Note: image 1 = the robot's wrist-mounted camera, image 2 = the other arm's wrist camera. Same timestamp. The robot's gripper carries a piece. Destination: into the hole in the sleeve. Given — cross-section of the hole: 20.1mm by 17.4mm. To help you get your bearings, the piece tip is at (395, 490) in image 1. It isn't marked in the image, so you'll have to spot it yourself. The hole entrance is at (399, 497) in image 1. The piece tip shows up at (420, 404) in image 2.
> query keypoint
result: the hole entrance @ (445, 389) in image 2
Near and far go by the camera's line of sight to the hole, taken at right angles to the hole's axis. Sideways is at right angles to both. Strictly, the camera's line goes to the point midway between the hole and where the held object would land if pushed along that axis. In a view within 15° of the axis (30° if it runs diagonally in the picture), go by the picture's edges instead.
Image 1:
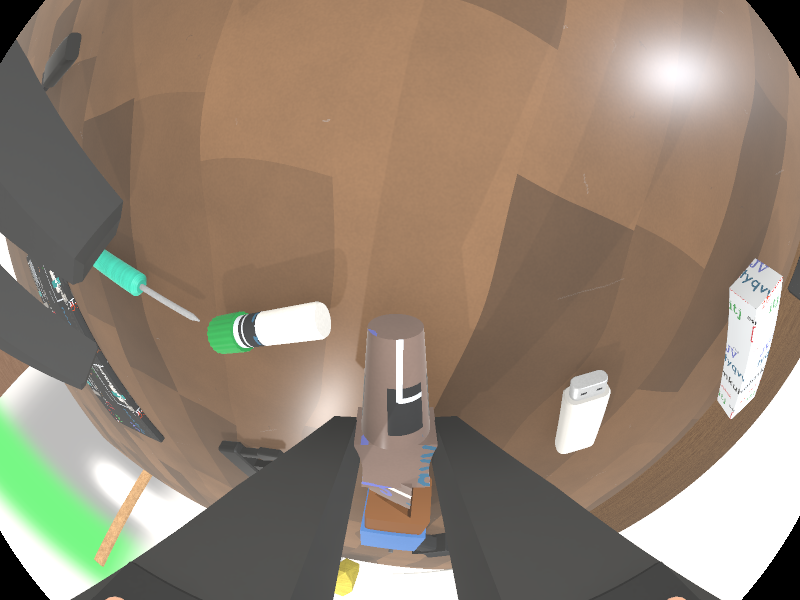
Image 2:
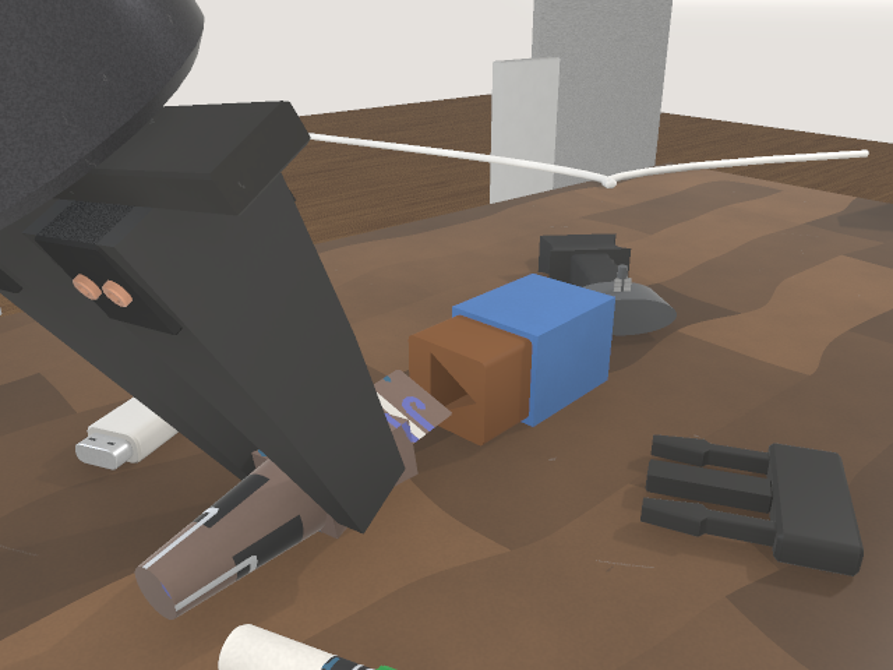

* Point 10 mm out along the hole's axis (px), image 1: (402, 489)
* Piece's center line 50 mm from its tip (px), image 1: (395, 416)
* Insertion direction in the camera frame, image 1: [-0.09, 0.87, 0.49]
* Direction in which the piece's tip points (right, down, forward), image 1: [0.00, 0.91, 0.42]
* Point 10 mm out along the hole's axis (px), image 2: (420, 402)
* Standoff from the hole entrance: 12.8 mm
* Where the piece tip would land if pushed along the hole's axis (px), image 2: (452, 387)
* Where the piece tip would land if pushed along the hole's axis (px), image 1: (393, 500)

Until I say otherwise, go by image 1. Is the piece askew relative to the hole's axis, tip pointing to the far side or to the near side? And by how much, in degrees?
Near side, 3 deg

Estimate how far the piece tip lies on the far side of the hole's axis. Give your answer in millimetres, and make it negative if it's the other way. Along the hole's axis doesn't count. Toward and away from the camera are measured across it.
-2.1

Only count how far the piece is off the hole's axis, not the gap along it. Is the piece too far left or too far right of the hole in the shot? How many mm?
Left, 2.6 mm

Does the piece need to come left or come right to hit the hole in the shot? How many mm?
Right, 2.6 mm

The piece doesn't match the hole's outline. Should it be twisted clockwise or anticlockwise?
clockwise

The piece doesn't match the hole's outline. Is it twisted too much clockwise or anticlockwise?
anticlockwise

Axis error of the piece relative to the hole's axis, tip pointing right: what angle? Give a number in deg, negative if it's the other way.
6
